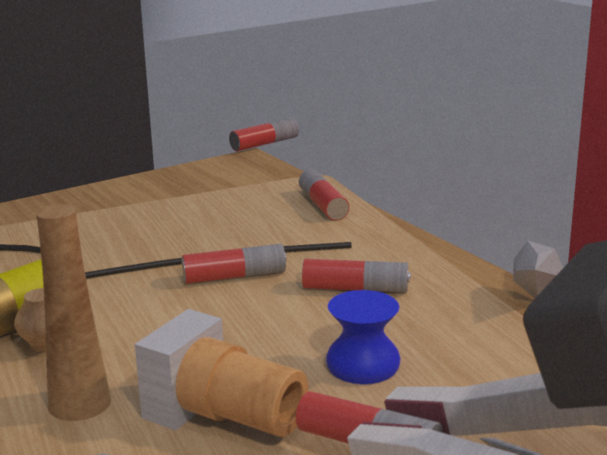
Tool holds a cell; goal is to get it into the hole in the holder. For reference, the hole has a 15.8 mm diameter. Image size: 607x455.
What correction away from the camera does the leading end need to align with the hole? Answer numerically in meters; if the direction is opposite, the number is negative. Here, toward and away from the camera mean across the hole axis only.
0.0008
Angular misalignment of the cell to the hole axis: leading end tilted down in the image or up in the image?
down
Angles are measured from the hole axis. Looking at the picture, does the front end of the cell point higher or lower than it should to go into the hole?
lower
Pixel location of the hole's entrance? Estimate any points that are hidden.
[291, 403]
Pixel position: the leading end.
[305, 410]
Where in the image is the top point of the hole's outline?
[298, 382]
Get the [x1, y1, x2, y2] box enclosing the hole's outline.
[279, 382, 302, 425]
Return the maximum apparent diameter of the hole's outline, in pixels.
44
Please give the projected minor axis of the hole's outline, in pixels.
20
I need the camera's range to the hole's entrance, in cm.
35.9 cm
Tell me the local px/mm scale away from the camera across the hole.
1.3
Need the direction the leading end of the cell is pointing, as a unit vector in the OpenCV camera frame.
[-0.84, -0.12, 0.53]
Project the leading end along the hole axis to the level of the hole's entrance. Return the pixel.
[289, 405]
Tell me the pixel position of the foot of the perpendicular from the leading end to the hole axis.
[307, 408]
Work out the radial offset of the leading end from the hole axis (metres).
0.0011
